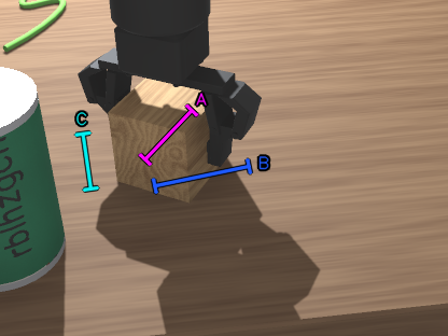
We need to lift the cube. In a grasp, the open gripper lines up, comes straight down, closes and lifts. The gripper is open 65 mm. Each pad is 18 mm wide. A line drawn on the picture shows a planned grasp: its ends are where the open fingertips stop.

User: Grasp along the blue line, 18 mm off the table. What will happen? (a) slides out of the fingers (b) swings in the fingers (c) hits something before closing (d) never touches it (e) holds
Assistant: a
